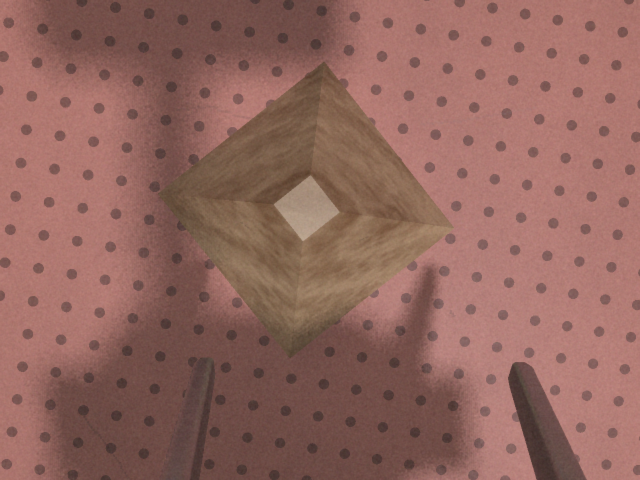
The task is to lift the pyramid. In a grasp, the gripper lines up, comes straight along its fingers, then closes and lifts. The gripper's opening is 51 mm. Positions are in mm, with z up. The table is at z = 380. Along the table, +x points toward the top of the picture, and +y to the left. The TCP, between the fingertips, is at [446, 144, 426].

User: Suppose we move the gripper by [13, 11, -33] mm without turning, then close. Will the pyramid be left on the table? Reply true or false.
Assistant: true

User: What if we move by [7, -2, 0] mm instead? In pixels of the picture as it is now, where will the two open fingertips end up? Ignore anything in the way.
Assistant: [227, 327] and [523, 331]
